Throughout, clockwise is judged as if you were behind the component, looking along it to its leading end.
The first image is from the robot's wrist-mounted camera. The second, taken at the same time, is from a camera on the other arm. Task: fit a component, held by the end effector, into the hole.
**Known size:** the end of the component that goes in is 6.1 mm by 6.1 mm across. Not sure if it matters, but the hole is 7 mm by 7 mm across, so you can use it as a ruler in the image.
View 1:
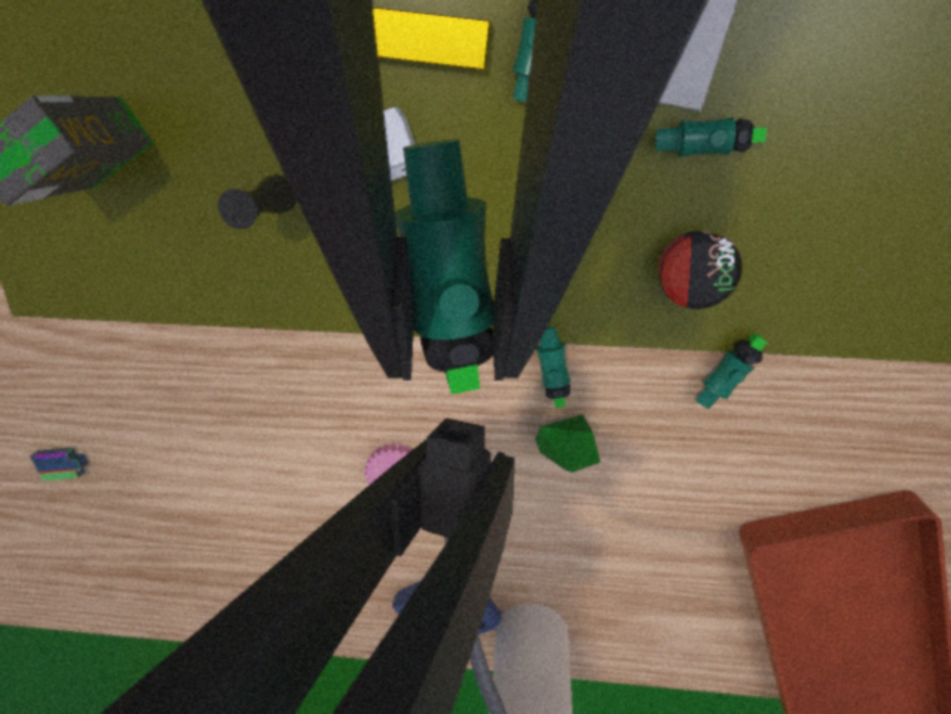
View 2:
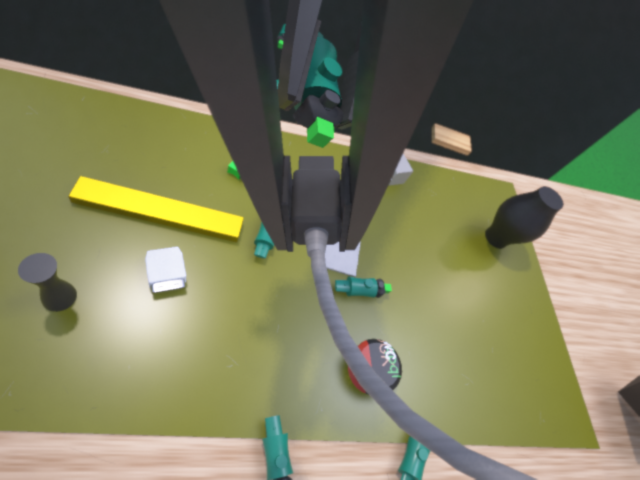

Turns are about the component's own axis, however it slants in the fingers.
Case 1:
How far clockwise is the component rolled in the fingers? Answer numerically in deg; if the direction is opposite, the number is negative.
-10
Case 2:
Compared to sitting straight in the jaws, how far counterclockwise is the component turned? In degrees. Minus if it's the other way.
10
